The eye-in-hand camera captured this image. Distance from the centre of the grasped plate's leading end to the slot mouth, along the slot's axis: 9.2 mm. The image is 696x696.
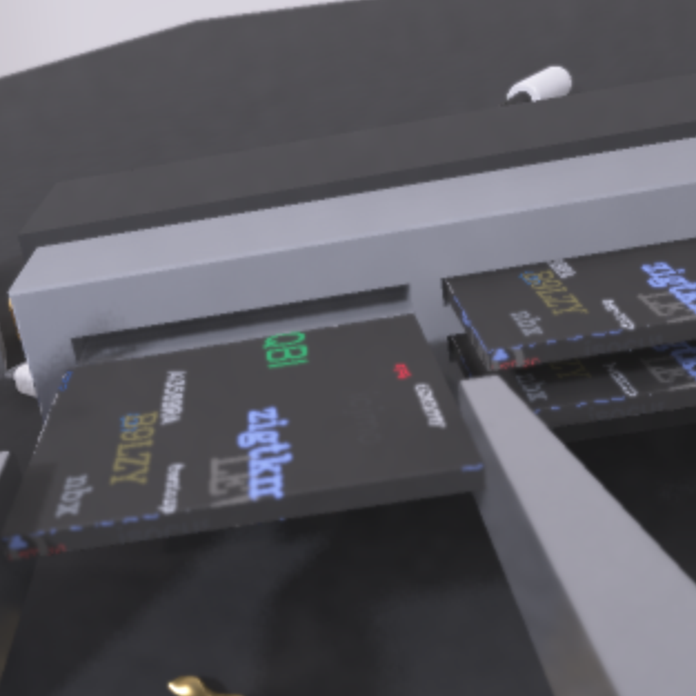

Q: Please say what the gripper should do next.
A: It's lined up and straight, so guide it straight in.

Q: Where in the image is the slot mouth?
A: (240, 325)

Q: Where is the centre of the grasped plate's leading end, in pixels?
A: (240, 350)

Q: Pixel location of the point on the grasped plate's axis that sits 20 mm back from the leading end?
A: (240, 409)

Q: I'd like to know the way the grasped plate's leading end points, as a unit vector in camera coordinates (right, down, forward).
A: [0.00, -0.35, 0.94]

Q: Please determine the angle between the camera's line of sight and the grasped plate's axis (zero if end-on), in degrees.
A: 23

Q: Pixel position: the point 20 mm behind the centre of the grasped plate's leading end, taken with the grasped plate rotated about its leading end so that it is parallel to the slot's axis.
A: (240, 409)

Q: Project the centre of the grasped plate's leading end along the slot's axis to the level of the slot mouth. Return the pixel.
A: (240, 327)

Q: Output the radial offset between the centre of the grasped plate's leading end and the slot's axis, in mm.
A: 0
